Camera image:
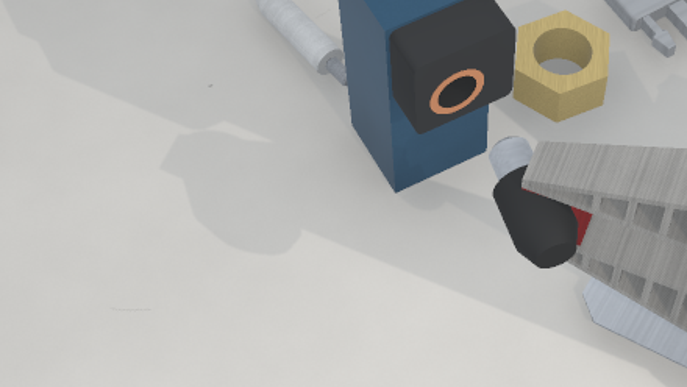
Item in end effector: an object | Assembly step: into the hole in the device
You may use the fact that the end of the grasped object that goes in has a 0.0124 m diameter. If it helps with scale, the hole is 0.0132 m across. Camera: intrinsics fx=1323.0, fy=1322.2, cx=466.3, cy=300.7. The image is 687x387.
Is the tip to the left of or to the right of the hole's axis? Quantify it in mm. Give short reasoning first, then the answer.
Tip at (506, 145), hole at (457, 92)
Gap along the axis ≈ 23.3 mm
Pushed straight in, it lands at (467, 89)
Its miss has a component of 9.7 px right
Scale that way ≈ 3.39 px/mm
Offset = 9.7 / 3.39 = 2.9 mm
Answer: 2.9 mm right

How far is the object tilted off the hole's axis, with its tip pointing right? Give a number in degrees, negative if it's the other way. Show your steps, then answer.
Tip at (506, 145)
30 mm back along its center line: (544, 229)
If it were straight, that would be at (560, 223)
The difference has a component of 16.8 px left
At about 3.58 px/mm, that's 16.8 / 3.58 = 4.7 mm
Its tail end leans asin(4.7 / 30) = 9° that way, so its tip points right
Answer: 9

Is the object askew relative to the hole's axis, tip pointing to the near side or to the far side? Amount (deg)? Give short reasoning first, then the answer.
Tip at (506, 145)
30 mm back along its center line: (544, 229)
If it were straight, that would be at (560, 223)
The difference has a component of 3.0 px to the near side
At about 1.48 px/mm, that's 3.0 / 1.48 = 2.0 mm
Its tail end leans asin(2.0 / 30) = 4° that way, so its tip points to the far side
Answer: 4 degrees to the far side

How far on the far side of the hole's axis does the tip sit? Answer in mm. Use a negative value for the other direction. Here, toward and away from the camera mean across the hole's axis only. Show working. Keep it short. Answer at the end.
Tip at (506, 145), hole at (457, 92)
Gap along the axis ≈ 23.3 mm
Pushed straight in, it lands at (467, 89)
Its miss has a component of 3.3 px to the far side
Scale that way ≈ 1.78 px/mm
Offset = 3.3 / 1.78 = 1.9 mm
Answer: 1.9

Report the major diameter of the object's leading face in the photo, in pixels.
30

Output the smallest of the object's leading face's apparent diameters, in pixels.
16

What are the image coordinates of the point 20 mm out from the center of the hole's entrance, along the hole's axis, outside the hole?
(490, 140)

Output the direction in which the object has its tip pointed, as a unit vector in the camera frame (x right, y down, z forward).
[-0.34, -0.83, 0.45]
